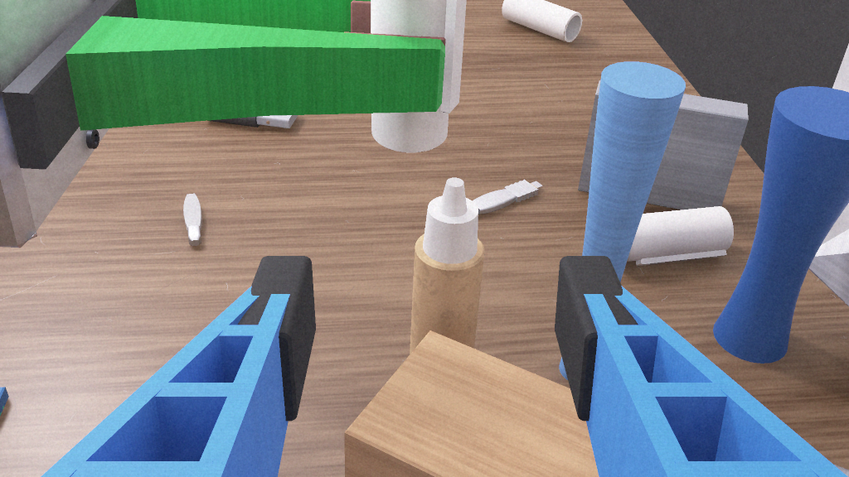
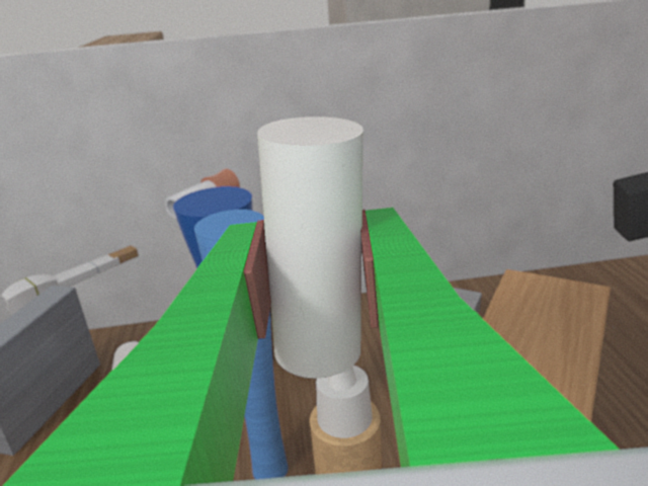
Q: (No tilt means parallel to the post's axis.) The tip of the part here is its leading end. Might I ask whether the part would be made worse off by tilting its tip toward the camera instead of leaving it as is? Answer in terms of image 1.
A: No

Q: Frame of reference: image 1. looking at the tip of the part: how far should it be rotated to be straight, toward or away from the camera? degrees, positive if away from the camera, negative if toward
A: -2.9°

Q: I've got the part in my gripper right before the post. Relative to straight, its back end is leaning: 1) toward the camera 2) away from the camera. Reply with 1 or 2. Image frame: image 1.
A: 1

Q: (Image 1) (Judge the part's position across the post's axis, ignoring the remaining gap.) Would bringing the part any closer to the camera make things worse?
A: No

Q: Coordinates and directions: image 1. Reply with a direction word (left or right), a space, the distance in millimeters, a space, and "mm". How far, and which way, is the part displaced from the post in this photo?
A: left 13.0 mm

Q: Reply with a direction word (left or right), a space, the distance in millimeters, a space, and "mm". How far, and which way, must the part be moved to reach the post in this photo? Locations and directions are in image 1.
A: right 13.0 mm

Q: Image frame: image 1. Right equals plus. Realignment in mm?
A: 13.0 mm
